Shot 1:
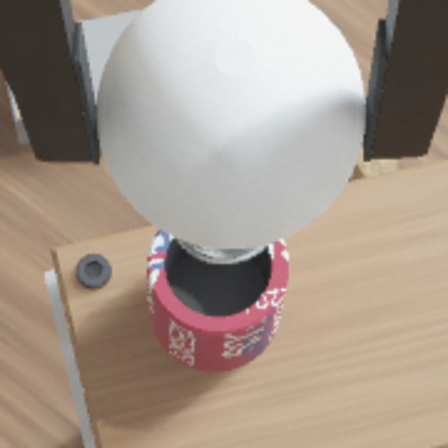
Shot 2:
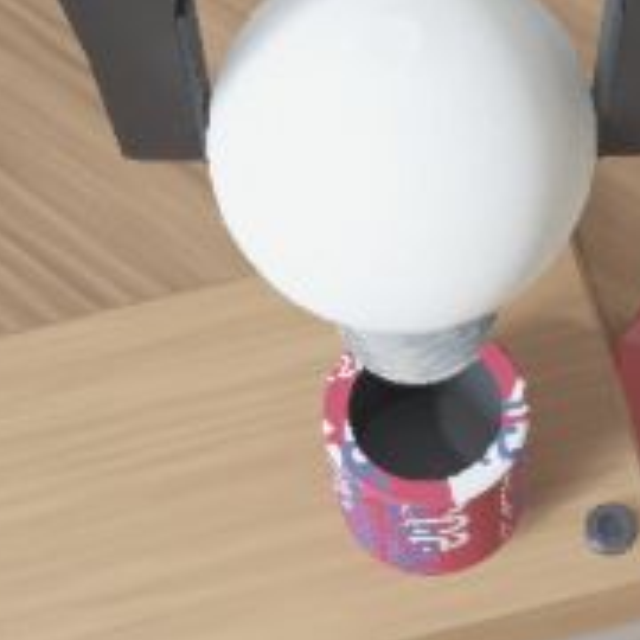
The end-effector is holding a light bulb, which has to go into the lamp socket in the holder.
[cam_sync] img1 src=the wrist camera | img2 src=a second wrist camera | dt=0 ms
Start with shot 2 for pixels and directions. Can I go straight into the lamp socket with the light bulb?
Yes. It's lined up and straight, so slide it straight in.
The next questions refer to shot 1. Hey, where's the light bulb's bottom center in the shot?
[222, 213]
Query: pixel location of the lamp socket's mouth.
[218, 265]
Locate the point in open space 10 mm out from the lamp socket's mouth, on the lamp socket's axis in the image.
[220, 241]
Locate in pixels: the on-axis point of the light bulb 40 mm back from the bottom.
[233, 79]
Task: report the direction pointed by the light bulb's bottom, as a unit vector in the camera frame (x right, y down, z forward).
[-0.02, 0.28, 0.96]
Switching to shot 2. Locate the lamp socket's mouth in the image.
[425, 409]
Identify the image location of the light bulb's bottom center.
[417, 313]
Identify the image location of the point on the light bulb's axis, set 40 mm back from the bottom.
[396, 79]
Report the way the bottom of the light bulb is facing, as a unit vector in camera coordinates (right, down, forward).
[0.06, 0.38, 0.92]
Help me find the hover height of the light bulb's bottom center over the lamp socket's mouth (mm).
21 mm
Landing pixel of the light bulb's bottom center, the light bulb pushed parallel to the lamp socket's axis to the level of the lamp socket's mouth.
[425, 406]
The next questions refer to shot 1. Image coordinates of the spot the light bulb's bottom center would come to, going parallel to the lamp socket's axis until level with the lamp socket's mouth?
[217, 266]
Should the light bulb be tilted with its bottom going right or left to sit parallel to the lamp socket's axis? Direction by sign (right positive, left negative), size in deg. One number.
0
